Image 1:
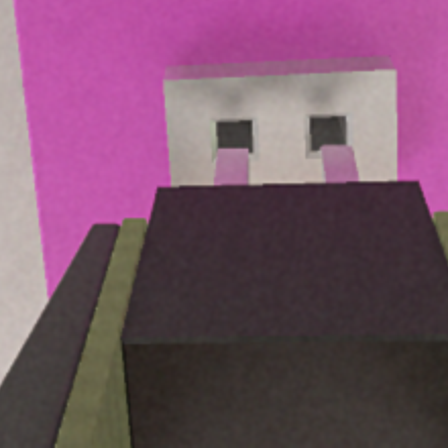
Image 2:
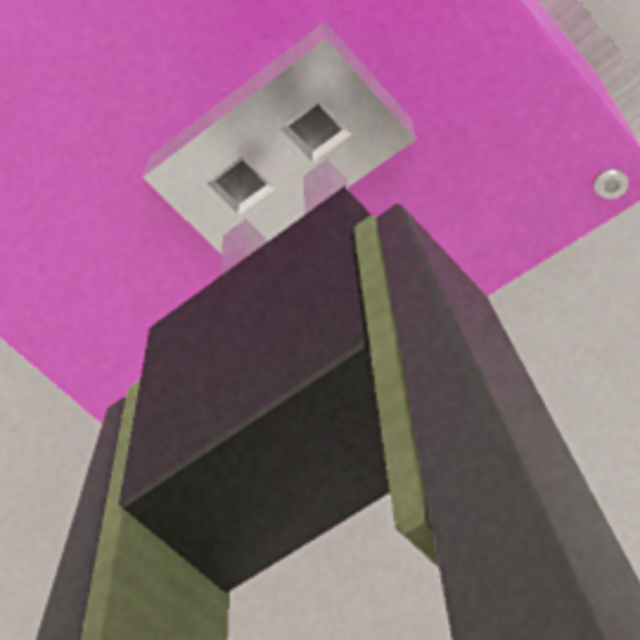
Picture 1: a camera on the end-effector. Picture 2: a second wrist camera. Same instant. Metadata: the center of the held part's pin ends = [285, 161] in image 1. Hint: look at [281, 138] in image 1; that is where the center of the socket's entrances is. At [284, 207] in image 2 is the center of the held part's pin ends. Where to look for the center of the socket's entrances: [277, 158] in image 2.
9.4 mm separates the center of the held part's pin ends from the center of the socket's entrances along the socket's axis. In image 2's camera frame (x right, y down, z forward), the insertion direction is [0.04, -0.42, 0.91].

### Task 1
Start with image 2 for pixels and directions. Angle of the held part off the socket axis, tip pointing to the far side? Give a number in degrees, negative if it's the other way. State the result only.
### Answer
+1.3

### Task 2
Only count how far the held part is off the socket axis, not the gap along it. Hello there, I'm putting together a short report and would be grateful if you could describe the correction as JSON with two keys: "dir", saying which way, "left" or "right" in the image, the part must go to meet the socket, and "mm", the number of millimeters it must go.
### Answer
{"dir": "left", "mm": 1.0}

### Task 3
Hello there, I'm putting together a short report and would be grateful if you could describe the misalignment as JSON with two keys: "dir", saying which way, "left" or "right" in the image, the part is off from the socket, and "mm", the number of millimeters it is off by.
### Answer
{"dir": "right", "mm": 1.0}

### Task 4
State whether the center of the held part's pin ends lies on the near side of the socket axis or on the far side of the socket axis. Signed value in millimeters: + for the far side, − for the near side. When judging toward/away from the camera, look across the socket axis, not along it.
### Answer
+1.0

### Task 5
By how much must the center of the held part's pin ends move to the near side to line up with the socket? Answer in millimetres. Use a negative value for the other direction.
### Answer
+1.0

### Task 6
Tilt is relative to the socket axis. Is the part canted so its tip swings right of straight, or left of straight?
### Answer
Left

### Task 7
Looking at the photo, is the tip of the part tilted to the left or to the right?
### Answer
To the left.

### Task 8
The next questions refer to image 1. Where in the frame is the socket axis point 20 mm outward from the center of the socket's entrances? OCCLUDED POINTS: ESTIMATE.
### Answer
[292, 219]

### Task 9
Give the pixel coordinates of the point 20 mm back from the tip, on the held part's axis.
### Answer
[289, 257]

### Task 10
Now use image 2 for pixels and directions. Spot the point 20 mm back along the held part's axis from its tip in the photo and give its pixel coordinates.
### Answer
[287, 316]

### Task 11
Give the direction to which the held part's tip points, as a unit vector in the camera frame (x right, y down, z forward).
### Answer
[0.01, -0.40, 0.92]

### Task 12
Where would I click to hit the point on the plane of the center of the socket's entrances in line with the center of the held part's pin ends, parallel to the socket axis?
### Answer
[285, 166]

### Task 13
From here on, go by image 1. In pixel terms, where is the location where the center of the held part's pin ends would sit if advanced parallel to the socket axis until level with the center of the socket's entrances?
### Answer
[280, 127]

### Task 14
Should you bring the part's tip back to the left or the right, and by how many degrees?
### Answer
The left, 2.0°

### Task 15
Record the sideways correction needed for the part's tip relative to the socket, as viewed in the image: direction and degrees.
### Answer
Left, 2.0°
